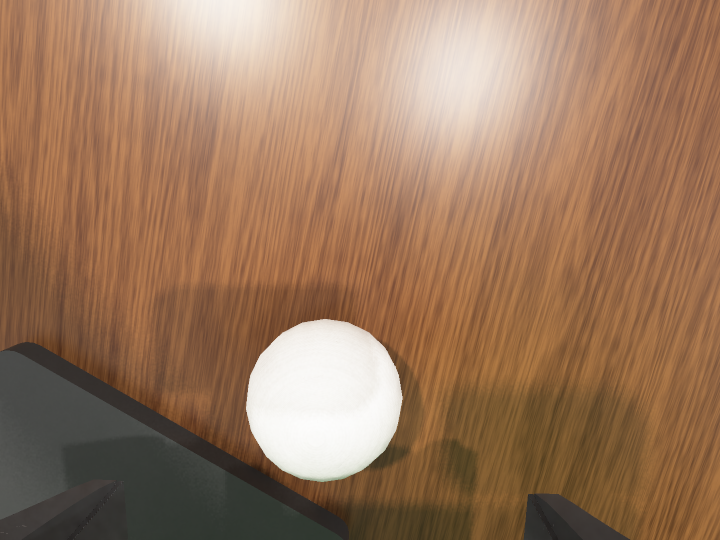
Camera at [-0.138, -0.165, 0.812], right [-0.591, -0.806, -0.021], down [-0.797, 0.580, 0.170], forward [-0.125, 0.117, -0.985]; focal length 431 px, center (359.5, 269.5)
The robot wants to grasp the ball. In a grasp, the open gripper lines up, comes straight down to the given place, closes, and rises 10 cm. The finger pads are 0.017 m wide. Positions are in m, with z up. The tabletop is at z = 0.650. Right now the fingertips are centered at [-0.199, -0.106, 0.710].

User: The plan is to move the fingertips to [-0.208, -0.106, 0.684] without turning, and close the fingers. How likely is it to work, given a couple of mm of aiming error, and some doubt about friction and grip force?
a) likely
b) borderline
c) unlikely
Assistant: c

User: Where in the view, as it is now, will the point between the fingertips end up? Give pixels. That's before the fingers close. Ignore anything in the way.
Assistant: [349, 477]
